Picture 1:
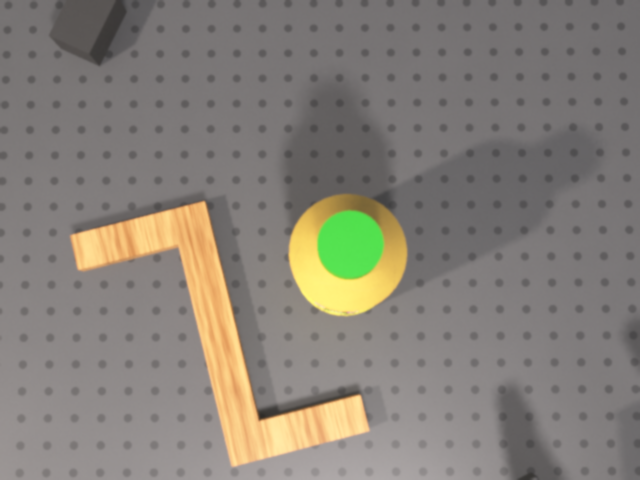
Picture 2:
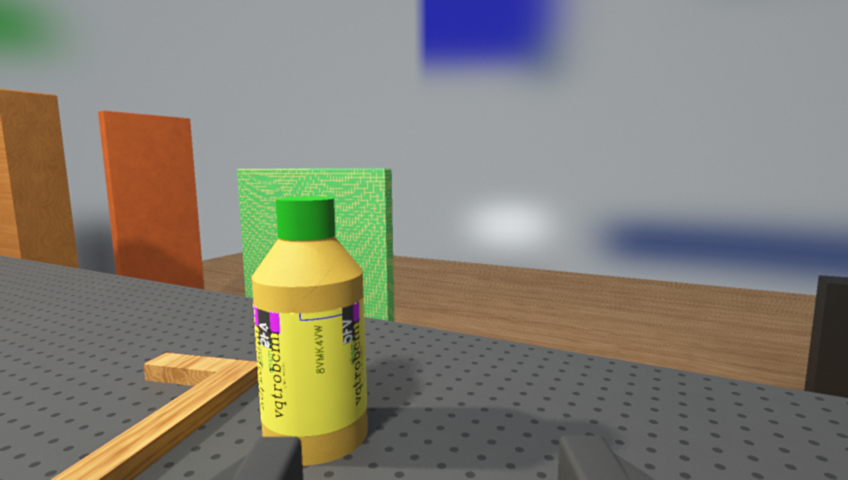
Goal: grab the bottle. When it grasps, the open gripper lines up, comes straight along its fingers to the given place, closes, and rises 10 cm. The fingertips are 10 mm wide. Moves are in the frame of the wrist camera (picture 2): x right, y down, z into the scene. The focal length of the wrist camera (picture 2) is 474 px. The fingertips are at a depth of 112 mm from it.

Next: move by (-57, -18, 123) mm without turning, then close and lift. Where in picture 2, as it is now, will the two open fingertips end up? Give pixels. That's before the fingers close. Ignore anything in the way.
(251, 309) and (372, 309)

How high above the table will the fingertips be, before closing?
70 mm

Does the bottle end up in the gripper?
Yes

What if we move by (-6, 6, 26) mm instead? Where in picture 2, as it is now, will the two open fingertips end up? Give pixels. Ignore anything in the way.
(306, 439) and (512, 439)

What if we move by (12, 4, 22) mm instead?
(365, 436) and (577, 436)

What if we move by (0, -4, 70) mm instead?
(349, 365) and (506, 365)

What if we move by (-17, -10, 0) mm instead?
(232, 419) and (486, 419)
